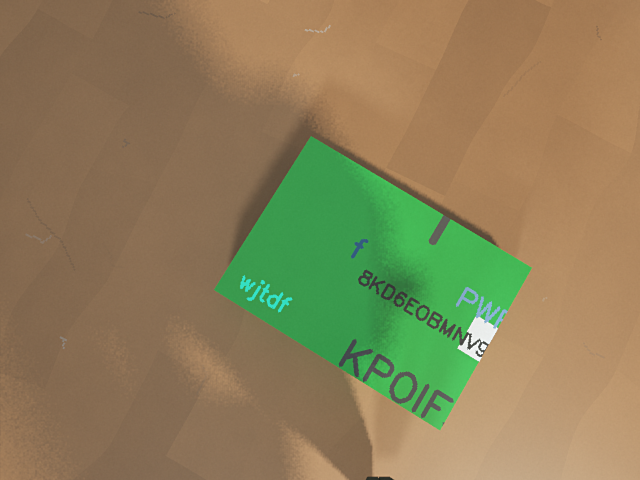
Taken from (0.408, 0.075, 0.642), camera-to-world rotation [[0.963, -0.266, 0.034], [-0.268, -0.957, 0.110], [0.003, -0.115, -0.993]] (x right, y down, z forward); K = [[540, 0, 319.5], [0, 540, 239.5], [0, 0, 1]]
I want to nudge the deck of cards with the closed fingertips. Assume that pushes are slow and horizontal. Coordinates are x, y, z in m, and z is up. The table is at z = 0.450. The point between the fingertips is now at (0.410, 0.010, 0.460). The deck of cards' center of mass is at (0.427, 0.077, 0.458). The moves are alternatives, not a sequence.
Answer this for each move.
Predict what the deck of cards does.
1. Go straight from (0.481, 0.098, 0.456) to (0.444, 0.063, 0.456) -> It slides, and turns clockwise by about 30° (seen from above).
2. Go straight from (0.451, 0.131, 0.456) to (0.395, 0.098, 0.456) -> It slides, and turns counterclockwise by about 45° (seen from above).
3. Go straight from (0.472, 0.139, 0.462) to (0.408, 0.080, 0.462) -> It slides, and turns counterclockwise by about 40° (seen from above).
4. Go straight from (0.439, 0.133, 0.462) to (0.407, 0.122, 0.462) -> It slides, and turns counterclockwise by about 20° (seen from above).
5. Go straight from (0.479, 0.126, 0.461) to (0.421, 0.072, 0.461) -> It slides along with almost no turn.
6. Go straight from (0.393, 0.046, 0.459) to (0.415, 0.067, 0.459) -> It slides along with almost no turn.
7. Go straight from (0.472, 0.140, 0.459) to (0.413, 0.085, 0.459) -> It slides, and turns counterclockwise by about 35° (seen from above).
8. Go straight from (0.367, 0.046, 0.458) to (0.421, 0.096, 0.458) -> It slides, and turns clockwise by about 40° (seen from above).
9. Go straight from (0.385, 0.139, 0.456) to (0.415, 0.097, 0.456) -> It slides along with almost no turn.
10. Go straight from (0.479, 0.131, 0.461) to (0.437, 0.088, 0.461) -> It slides along with almost no turn.
